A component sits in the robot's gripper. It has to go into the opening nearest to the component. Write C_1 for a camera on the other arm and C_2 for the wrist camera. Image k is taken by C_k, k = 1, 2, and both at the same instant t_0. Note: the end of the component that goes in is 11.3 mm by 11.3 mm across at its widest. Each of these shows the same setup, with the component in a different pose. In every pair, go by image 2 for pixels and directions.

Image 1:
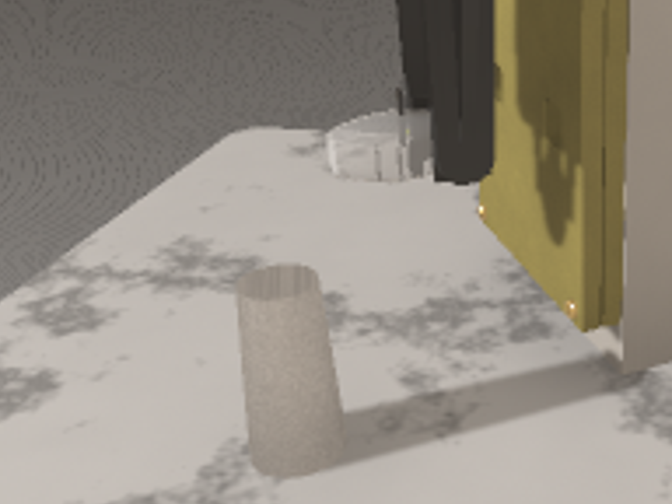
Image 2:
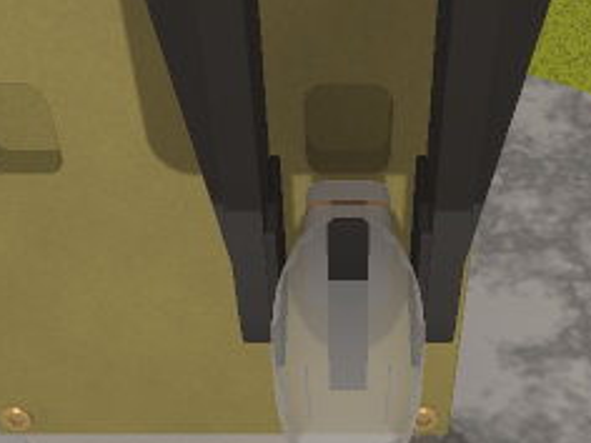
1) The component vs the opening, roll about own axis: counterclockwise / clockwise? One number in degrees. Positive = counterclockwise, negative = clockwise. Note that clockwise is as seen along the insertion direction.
0

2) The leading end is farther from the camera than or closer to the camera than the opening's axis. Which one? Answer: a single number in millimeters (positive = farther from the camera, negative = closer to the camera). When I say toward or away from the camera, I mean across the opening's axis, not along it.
0.0

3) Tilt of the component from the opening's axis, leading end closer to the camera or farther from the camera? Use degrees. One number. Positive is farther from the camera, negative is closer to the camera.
0

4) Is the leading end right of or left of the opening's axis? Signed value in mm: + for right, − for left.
0.0

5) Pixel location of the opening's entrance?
(348, 132)

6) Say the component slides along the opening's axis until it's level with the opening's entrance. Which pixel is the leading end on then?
(348, 132)

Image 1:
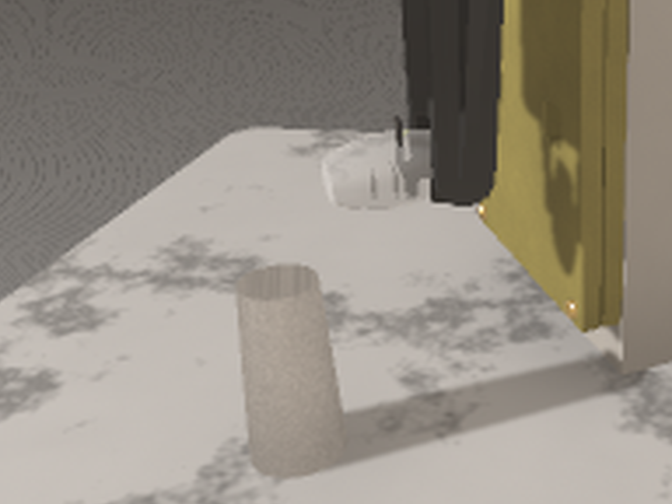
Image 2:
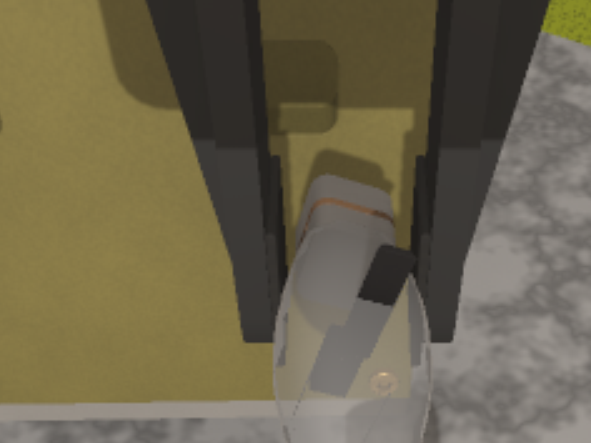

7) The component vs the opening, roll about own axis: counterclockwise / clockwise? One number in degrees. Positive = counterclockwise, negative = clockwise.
-19

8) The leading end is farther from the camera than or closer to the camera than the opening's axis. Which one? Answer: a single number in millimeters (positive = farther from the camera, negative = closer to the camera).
2.5

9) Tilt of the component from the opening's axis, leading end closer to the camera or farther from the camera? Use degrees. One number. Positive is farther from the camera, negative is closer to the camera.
-3

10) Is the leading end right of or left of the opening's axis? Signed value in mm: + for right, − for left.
6.6

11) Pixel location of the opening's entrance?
(293, 90)

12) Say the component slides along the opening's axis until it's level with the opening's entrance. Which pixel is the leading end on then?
(339, 109)

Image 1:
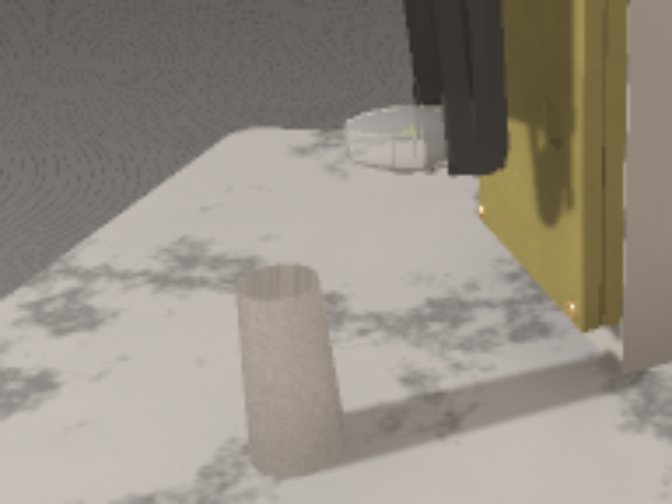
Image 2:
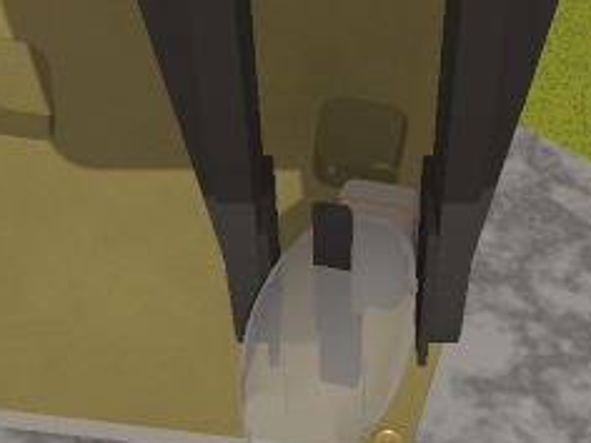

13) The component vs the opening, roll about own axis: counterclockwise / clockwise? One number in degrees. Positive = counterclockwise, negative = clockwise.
9

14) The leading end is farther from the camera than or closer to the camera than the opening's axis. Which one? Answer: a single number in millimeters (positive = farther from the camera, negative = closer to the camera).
0.7

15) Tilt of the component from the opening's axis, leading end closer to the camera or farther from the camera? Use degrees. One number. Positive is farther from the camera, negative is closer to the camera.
3

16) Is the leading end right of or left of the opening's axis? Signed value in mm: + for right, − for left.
3.0

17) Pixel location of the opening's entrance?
(359, 149)

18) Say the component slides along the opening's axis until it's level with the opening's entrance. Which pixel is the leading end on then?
(379, 152)

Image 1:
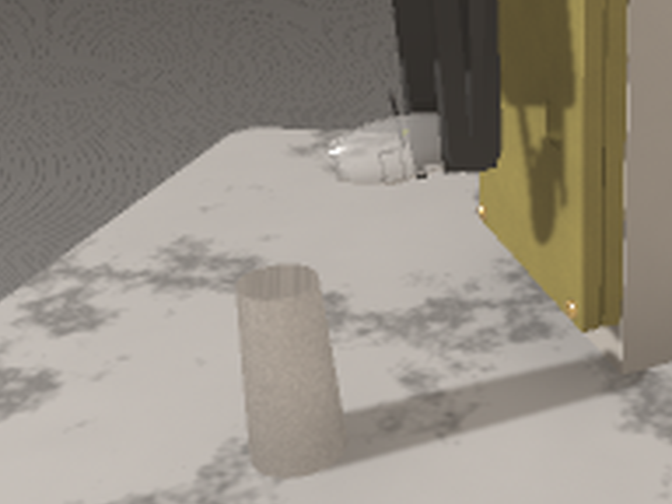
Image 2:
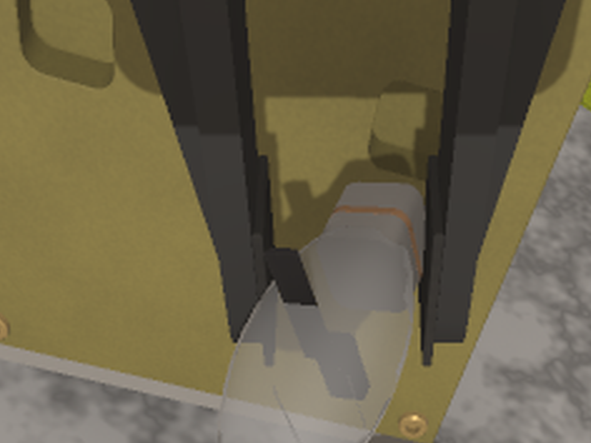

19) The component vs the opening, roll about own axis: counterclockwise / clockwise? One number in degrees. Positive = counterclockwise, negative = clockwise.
27

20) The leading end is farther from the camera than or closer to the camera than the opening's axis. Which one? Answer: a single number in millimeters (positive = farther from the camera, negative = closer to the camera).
-0.6

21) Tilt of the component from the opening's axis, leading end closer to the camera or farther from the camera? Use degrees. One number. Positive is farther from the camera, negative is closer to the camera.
-8

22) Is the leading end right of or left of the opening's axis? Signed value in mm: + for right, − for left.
-2.3

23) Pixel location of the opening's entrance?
(416, 135)

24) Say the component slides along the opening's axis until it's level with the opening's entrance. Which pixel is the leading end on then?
(400, 129)
